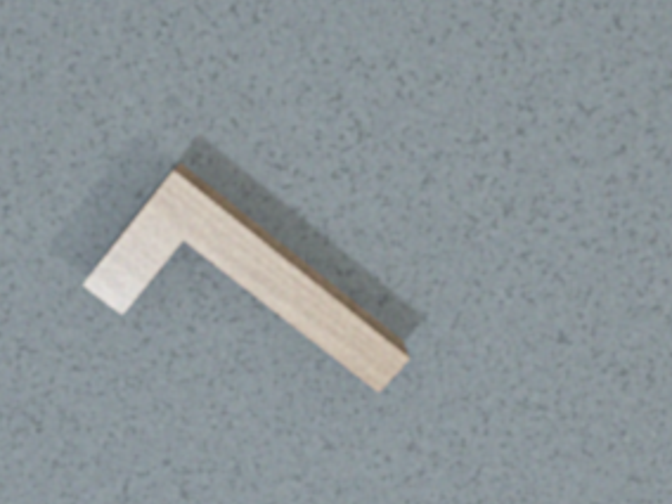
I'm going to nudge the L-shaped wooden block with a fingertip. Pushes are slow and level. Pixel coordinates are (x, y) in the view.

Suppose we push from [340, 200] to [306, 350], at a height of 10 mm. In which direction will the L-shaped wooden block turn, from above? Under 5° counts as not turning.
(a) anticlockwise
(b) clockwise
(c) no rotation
b
